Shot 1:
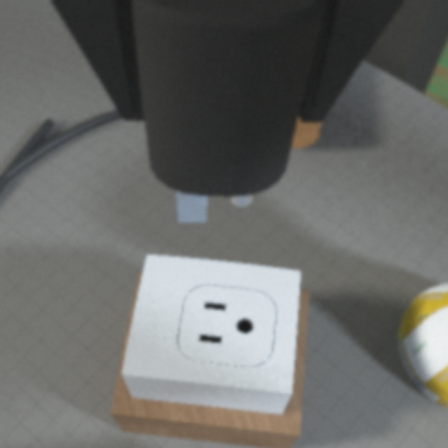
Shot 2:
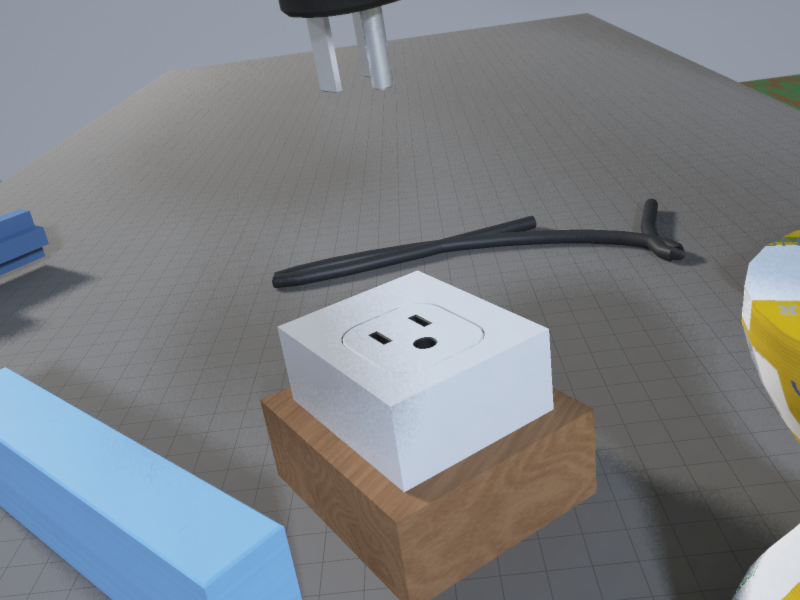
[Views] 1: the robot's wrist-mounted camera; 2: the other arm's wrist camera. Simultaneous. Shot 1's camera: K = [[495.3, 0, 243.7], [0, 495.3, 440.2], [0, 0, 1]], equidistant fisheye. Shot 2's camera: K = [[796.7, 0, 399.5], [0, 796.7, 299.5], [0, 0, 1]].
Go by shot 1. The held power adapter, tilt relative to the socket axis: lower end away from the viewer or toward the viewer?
away

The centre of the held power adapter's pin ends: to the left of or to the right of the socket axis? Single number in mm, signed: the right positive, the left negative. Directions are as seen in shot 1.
-4.7

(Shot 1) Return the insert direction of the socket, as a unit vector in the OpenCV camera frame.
[-0.06, 0.23, 0.97]

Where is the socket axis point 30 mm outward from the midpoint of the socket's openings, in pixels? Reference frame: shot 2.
[396, 226]

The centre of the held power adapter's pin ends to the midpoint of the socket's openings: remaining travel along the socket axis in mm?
62.9 mm

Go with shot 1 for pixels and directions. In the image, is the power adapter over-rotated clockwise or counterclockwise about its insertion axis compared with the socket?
counterclockwise

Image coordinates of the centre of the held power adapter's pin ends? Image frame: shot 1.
[215, 199]

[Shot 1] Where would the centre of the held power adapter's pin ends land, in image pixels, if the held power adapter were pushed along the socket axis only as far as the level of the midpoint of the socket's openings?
[214, 321]

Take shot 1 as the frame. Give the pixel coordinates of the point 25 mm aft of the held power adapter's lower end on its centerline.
[220, 121]

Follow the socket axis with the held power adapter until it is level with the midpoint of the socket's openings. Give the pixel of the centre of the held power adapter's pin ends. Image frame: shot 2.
[402, 329]

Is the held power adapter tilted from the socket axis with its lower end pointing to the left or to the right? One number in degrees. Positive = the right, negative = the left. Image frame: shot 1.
-1

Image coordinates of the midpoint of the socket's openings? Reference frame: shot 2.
[411, 335]

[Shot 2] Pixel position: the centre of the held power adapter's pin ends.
[366, 86]

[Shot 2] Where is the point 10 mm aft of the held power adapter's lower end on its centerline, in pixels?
[359, 41]

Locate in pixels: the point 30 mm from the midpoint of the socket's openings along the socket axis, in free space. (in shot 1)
[230, 277]

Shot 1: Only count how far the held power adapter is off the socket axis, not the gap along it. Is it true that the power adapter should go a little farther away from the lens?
No

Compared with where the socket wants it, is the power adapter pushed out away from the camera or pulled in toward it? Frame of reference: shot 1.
Pushed out

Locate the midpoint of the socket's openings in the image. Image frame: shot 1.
[227, 323]

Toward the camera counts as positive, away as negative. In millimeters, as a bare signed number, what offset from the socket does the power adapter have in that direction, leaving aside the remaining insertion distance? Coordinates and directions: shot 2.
-4.2

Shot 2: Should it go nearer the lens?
Yes

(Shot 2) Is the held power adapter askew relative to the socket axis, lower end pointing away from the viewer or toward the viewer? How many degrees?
away, 2 degrees

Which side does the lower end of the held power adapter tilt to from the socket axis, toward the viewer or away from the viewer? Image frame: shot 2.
away
